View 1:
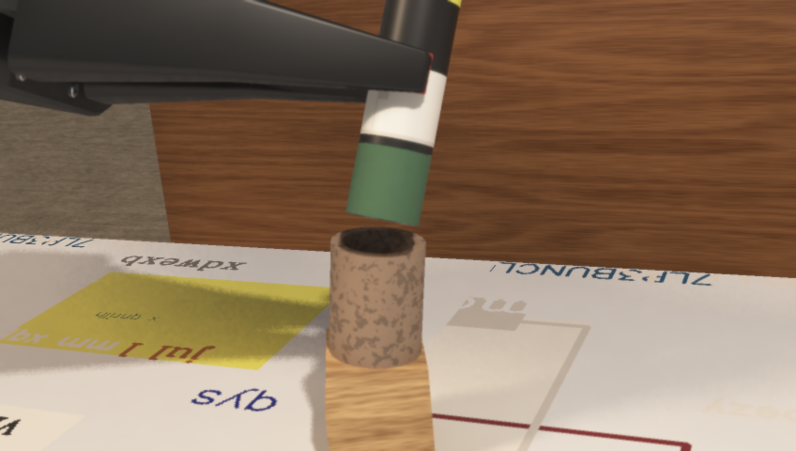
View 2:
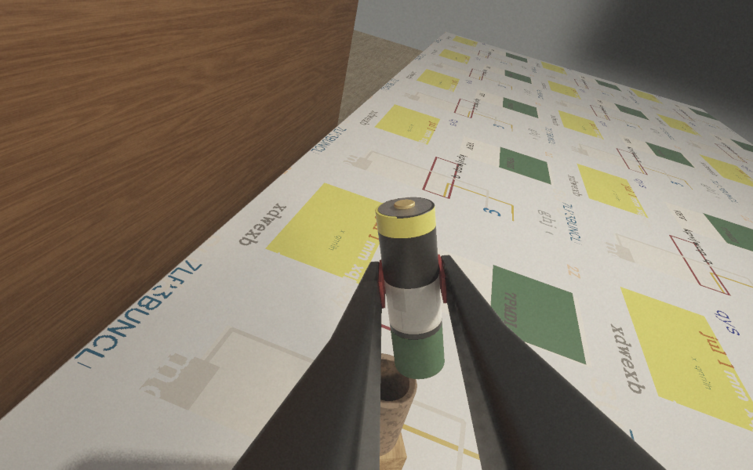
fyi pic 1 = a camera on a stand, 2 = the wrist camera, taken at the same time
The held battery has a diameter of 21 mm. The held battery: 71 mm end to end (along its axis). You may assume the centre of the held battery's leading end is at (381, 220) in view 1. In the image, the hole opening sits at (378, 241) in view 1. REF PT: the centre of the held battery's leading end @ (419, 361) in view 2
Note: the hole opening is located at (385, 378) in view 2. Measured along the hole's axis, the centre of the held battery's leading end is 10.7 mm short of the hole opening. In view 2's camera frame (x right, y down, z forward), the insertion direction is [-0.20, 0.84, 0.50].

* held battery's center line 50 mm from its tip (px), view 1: (414, 45)
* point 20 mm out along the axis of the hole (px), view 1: (380, 176)
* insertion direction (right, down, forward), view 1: [-0.03, 0.95, 0.31]
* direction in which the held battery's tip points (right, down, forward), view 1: [-0.19, 0.98, 0.00]
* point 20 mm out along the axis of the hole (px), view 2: (395, 346)
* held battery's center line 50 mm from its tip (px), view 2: (409, 256)
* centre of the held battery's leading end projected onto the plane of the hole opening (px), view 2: (413, 378)
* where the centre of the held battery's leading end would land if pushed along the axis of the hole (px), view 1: (380, 256)
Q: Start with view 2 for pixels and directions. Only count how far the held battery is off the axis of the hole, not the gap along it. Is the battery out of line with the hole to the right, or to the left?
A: right
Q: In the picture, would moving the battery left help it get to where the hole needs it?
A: Yes
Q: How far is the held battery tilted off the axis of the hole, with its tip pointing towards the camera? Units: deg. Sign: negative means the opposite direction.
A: 1
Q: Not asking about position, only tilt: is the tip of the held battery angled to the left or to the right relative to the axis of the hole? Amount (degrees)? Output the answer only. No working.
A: right, 20 degrees
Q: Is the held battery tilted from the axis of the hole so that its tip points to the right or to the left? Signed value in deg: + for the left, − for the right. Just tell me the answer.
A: -20
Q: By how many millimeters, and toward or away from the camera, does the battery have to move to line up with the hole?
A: 6.2 mm toward the camera.
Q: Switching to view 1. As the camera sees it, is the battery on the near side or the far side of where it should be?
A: the near side
